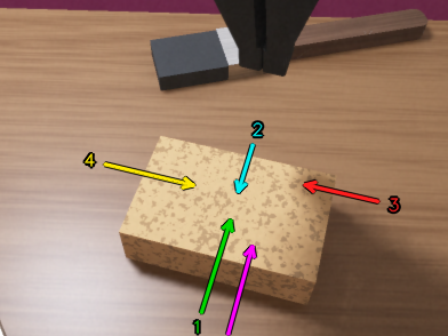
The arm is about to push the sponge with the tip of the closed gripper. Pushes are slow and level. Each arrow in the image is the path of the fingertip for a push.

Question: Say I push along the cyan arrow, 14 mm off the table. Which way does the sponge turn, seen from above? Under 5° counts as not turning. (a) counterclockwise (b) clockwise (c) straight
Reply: c

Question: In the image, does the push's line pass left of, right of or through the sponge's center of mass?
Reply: Through it

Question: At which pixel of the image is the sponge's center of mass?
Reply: (230, 216)

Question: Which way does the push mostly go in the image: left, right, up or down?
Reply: down
